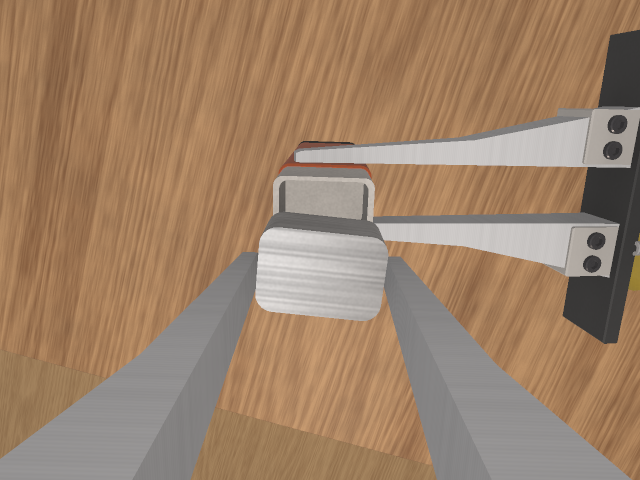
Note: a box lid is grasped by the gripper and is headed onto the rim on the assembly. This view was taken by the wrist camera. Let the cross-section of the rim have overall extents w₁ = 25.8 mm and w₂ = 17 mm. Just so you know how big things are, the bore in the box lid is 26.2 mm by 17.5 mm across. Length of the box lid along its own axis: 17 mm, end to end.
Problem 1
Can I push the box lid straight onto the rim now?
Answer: Not yet. Twist the box lid 4.4° anticlockwise, as seen from its rear end. Move the box lid 11.2 mm toward the top of the picture. Then push it straight on.
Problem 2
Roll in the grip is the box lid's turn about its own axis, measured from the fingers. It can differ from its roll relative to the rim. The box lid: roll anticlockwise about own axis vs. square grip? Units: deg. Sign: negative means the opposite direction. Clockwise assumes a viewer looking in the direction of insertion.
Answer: -4.4
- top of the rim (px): (323, 210)
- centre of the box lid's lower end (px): (321, 253)
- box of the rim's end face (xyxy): [272, 175, 375, 243]
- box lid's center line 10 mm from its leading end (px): (321, 265)
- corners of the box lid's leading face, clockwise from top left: (269, 209), (382, 221), (371, 295), (263, 284)
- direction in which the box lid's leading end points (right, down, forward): [0.01, -0.26, 0.97]
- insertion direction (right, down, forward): [0.02, -0.26, 0.96]
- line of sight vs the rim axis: 11.9°
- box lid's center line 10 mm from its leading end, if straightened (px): (320, 265)
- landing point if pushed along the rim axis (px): (321, 252)
